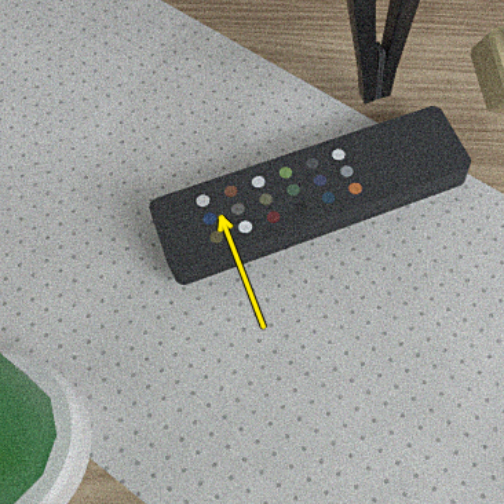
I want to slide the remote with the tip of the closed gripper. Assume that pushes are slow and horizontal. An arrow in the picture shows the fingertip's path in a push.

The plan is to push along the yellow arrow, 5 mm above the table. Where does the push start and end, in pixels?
From (263, 326) to (221, 217)

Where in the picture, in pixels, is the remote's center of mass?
(313, 191)

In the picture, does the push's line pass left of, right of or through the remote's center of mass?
Left of it

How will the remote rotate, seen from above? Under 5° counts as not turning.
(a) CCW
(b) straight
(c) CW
c
